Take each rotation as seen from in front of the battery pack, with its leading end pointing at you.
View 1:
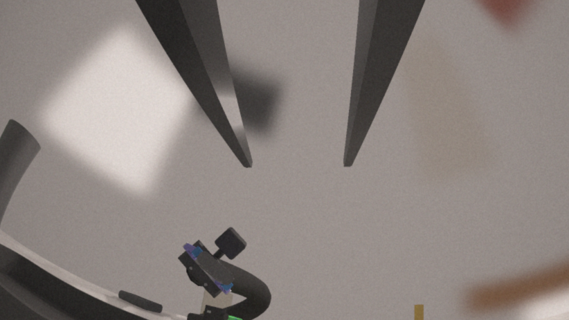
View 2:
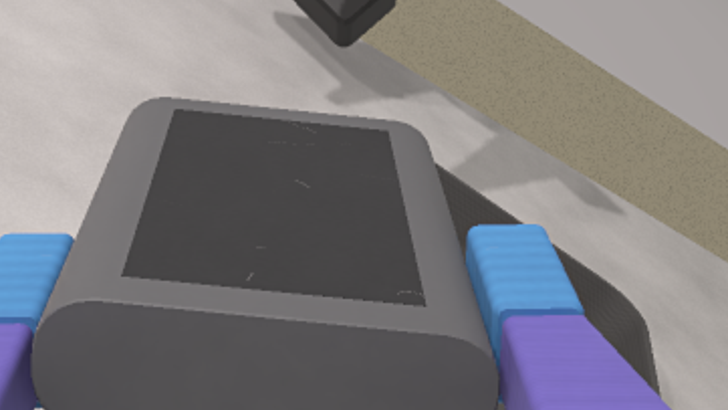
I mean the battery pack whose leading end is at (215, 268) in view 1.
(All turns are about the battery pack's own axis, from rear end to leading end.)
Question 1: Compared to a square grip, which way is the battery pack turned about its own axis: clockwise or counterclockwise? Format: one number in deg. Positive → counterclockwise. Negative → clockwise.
+7
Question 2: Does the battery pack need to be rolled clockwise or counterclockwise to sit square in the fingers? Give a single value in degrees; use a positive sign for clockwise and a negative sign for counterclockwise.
+7
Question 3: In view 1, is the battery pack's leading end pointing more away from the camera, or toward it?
toward
